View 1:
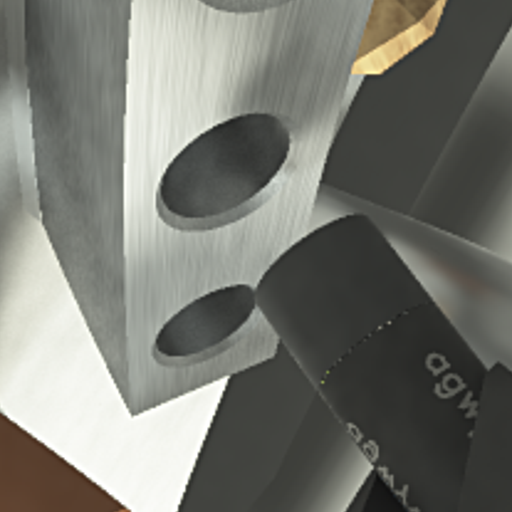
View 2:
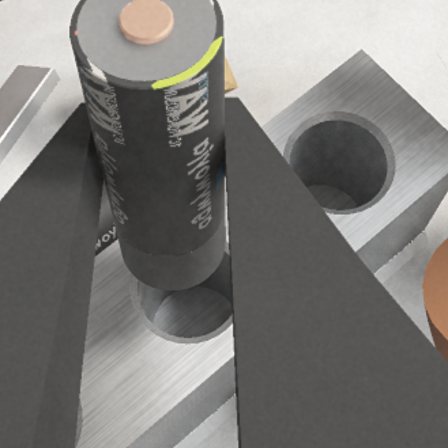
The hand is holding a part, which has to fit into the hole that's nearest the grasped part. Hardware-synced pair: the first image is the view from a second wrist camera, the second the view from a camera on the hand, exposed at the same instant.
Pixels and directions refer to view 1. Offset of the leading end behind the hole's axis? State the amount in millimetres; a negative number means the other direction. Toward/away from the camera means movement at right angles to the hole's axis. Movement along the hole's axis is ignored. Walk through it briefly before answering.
View 1: leading end at (312, 260), hole at (231, 174)
View 2: leading end at (173, 242), hole at (188, 284)
Let g be the gap along the axis, d the offset away from view 1's camera, and s the offset to the right in view 1
s ≈ 3.6 mm
In view 1 it looks 16.9 mm out along the axis: 0.83 g + 0.56 d - 0.01 s = 16.9
In view 2 it looks 8.8 mm out along the axis: 0.26 g + 0.81 d + 0.53 s = 8.8
Solving: g = 18.7 mm, d = 2.5 mm
Answer: 2.5

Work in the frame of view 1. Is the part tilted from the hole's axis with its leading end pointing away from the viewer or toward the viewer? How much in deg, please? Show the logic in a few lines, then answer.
If it were straight, the part would be seen about 63° from end-on
It's seen about 70° from end-on
Its tail end leans 70 - 63 = 7° away from the viewer, so its leading end points toward the viewer
Answer: Toward, 7°

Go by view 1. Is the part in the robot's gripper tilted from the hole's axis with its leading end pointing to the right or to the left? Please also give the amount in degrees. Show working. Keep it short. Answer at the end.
Leading end at (312, 260)
30 mm back along its center line: (435, 424)
If it were straight, that would be at (425, 426)
The difference has a component of 10.6 px to the right
At about 7.27 px/mm, that's 10.6 / 7.27 = 1.5 mm
Its tail end leans asin(1.5 / 30) = 3° that way, so its leading end points to the left
Answer: Left, 3°

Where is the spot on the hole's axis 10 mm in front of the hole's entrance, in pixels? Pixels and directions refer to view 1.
(260, 222)

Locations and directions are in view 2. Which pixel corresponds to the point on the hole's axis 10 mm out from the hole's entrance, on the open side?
(186, 272)

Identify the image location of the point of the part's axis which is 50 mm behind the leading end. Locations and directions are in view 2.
(156, 104)

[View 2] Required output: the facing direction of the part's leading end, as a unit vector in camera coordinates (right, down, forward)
[0.02, 0.53, 0.85]

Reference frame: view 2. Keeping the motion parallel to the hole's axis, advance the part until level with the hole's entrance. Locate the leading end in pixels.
(178, 267)

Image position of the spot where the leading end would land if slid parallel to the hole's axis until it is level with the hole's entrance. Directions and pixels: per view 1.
(255, 170)
